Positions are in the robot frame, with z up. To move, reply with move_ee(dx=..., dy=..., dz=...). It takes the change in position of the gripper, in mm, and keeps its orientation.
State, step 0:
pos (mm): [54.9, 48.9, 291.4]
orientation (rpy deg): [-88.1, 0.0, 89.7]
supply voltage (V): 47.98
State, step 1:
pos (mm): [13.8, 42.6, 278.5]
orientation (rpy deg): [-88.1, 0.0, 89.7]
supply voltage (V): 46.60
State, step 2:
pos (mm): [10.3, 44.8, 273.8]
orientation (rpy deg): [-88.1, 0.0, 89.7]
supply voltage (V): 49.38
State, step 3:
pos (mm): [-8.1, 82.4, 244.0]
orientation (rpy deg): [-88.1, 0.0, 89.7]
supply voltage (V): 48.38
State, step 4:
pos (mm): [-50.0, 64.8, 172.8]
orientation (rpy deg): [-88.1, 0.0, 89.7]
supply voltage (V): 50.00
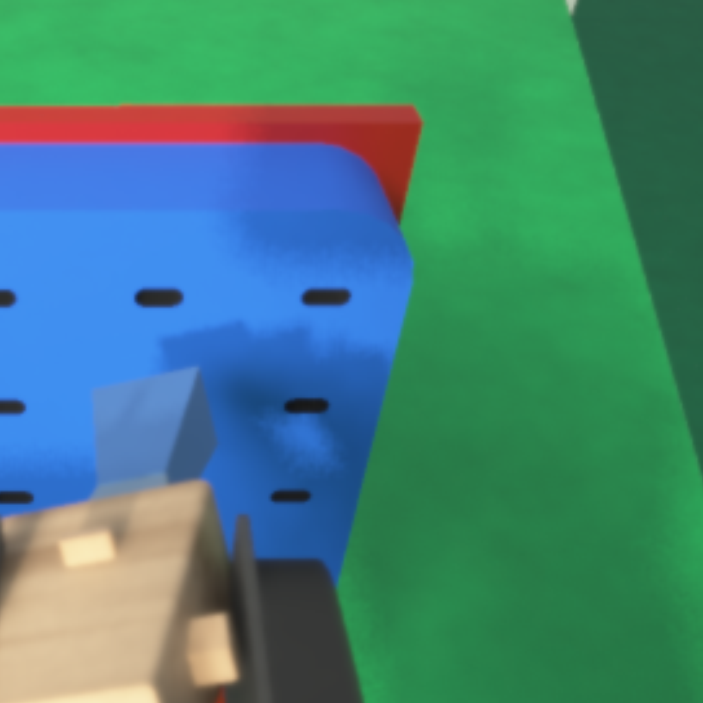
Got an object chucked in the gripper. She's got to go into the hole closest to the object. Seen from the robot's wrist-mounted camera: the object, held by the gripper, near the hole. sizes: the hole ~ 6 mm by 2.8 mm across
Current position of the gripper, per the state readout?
[-50.0, 64.8, 172.8]
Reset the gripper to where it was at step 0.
move_ee(dx=104.9, dy=-15.9, dz=118.6)
